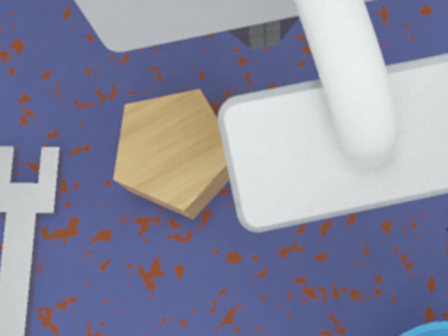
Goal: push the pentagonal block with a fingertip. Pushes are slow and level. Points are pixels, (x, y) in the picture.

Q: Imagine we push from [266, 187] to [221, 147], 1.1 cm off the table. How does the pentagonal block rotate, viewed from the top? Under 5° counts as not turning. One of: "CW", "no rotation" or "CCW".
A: CCW
